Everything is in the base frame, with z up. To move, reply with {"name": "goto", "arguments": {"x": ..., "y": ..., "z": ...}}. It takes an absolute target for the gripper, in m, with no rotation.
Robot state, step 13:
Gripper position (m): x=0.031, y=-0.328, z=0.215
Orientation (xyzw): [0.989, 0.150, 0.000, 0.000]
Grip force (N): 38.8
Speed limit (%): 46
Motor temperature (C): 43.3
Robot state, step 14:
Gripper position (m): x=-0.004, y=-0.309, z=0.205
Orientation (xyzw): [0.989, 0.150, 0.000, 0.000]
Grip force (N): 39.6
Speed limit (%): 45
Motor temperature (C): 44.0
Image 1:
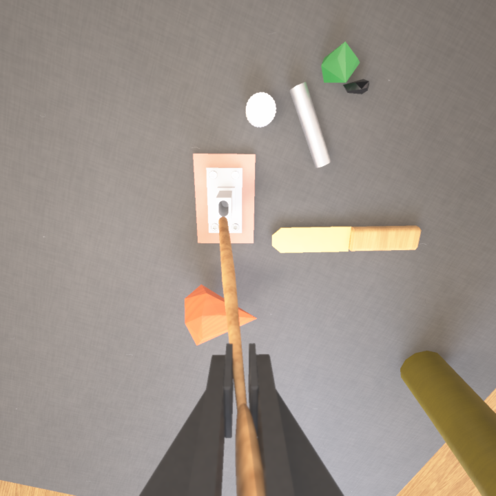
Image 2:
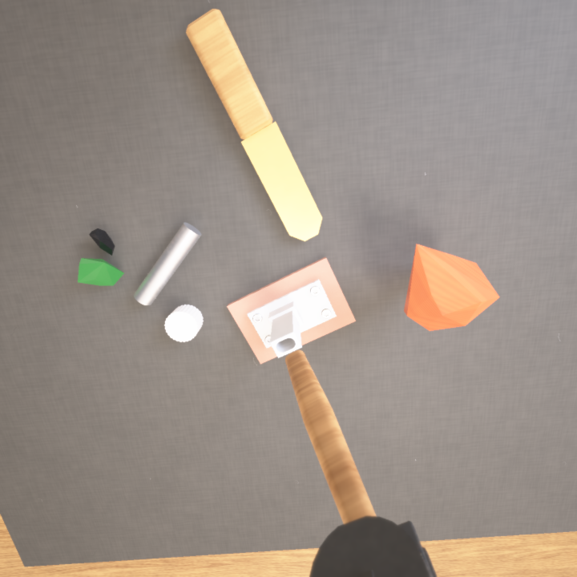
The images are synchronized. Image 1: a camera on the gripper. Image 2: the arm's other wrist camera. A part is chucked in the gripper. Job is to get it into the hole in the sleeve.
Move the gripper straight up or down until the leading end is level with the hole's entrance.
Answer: {"name": "goto", "arguments": {"x": -0.004, "y": -0.309, "z": 0.188}}
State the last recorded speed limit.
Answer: 45%
